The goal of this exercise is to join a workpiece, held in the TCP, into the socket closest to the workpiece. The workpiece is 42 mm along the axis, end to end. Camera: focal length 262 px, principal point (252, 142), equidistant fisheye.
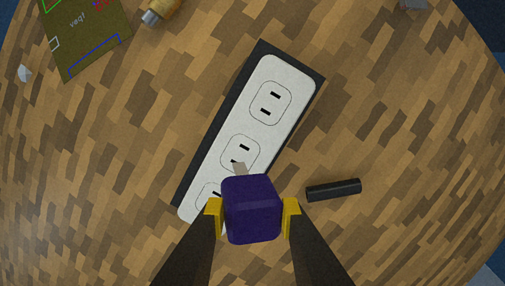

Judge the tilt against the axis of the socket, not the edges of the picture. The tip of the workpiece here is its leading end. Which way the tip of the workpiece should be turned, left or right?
It should be turned to the right.
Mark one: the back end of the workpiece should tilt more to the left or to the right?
left
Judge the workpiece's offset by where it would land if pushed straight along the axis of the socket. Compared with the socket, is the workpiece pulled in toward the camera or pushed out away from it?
Pulled in
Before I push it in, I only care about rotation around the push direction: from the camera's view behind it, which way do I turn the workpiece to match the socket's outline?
Clockwise
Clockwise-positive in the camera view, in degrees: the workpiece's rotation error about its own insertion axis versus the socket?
-30°
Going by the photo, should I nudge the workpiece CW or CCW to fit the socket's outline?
Nudge it 30° CW.
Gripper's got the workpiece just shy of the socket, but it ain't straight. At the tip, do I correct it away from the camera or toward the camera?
Away
